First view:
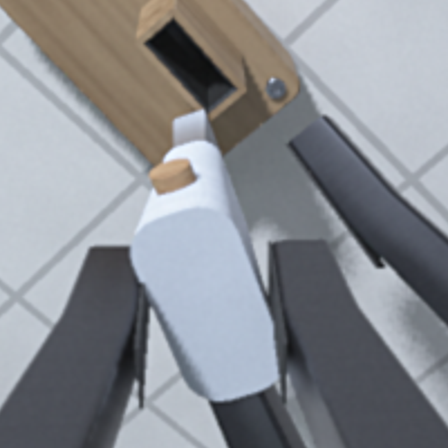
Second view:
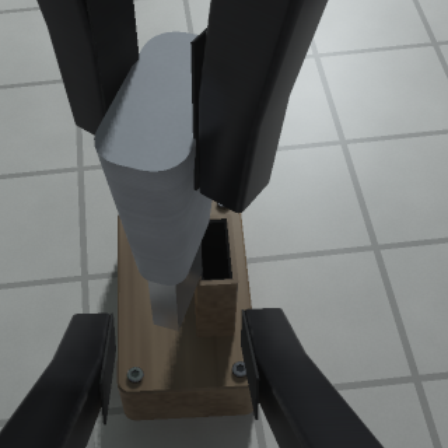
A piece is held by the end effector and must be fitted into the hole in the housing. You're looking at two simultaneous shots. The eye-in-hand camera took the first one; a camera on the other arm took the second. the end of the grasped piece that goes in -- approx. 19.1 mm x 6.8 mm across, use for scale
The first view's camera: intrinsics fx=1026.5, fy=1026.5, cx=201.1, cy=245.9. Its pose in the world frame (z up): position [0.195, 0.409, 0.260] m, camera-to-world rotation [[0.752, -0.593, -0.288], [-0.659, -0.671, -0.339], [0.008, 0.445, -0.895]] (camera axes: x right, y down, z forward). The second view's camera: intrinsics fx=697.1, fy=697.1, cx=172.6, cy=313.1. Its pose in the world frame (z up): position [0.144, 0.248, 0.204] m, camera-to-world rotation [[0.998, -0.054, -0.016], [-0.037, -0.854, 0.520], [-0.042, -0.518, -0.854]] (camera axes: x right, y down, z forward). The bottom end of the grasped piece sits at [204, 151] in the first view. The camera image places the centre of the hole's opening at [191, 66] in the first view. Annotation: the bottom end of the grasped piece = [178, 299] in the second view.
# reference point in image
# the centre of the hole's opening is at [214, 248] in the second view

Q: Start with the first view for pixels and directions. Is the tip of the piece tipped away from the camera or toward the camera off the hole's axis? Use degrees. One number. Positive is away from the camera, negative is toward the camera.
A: 0
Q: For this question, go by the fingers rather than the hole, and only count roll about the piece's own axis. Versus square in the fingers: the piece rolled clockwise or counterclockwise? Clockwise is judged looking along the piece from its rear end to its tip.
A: counterclockwise
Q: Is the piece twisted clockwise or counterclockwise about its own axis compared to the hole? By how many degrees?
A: clockwise, 22°
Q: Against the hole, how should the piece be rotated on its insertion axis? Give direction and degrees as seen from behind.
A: Anticlockwise 22°
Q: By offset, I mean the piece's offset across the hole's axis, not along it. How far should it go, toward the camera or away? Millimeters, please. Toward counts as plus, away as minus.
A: +19.1 mm
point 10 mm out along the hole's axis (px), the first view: [191, 80]
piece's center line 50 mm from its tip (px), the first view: [207, 256]
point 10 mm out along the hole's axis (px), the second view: [214, 226]
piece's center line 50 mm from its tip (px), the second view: [169, 167]
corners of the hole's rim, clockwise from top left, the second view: [199, 222], [224, 220], [229, 277], [203, 278]
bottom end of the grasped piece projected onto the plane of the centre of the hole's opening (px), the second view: [178, 300]
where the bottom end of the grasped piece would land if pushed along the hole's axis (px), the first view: [204, 151]
